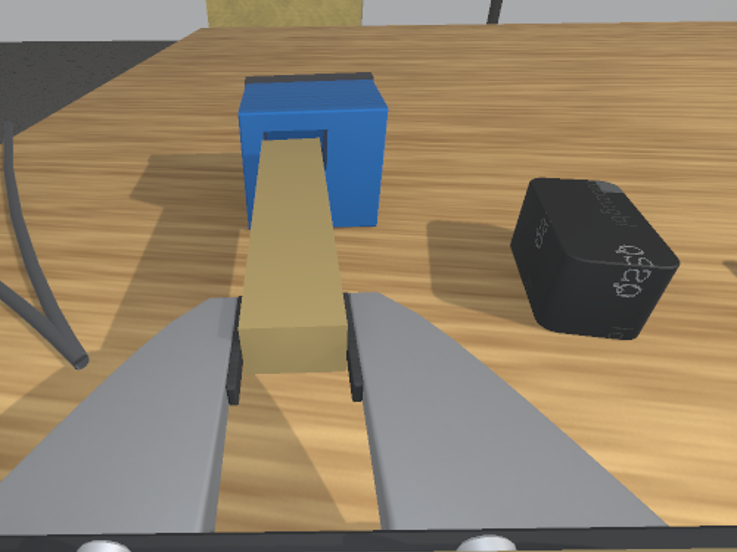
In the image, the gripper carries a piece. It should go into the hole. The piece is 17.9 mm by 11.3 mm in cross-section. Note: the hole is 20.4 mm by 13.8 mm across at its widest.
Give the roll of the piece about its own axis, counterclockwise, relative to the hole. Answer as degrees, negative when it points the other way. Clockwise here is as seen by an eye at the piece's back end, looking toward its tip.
1

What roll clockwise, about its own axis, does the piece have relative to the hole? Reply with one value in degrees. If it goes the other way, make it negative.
-1
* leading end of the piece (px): (291, 156)
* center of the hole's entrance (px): (295, 151)
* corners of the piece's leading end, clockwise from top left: (261, 140), (319, 137), (319, 171), (264, 174)
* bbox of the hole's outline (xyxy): [262, 129, 327, 171]
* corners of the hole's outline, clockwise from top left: (262, 131), (327, 129), (326, 170), (265, 171)
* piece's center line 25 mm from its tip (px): (291, 193)
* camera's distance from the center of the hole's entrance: 15.2 cm
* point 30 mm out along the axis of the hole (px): (297, 194)
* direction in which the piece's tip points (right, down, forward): [0.01, -0.59, 0.81]
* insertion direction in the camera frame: [0.01, -0.59, 0.81]
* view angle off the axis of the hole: 23°
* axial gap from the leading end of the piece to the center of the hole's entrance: 4.1 mm
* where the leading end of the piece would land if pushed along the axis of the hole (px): (291, 151)
